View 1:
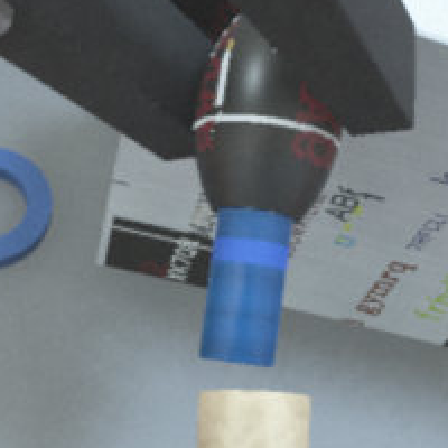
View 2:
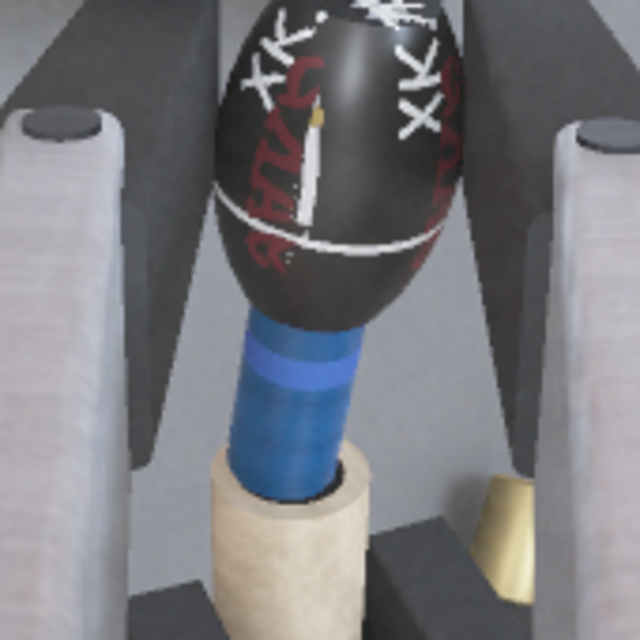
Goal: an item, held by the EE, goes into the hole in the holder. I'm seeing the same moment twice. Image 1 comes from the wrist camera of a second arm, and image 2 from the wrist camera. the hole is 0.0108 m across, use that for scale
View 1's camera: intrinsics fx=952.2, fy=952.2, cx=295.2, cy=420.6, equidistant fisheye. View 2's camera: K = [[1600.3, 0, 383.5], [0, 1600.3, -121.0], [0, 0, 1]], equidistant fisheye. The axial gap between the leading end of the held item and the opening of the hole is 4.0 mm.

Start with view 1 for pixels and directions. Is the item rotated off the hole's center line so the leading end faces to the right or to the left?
left
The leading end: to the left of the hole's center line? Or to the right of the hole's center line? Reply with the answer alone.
left
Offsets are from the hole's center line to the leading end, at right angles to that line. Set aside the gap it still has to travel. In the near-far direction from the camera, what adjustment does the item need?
Move it farther from the camera.
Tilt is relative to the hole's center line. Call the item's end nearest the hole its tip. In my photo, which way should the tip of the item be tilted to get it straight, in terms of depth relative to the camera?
Toward the camera
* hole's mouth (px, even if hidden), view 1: (254, 395)
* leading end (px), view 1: (236, 363)
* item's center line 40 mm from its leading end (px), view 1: (274, 82)
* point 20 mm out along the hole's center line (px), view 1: (261, 255)
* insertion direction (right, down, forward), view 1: [-0.04, 1.00, -0.05]
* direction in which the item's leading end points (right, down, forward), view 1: [-0.13, 0.99, 0.05]
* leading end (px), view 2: (280, 465)
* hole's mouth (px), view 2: (290, 471)
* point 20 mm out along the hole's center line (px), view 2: (294, 300)
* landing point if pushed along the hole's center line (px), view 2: (279, 497)
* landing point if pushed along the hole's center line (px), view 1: (234, 392)
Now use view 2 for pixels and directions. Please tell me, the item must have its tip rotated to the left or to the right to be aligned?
To the right.
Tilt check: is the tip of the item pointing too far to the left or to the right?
left
